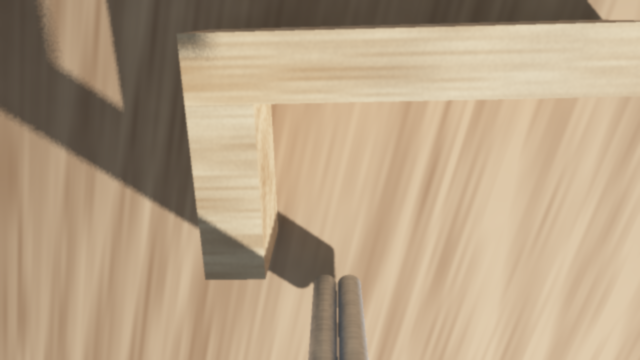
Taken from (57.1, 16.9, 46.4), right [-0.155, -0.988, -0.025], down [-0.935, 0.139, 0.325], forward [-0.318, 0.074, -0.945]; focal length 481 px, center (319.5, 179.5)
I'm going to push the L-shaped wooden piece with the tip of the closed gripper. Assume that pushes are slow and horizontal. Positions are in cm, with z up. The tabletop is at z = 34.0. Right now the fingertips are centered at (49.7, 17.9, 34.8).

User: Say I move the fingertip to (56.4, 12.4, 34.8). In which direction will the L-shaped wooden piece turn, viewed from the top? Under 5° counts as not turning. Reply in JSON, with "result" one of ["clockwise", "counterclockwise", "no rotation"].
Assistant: {"result": "counterclockwise"}
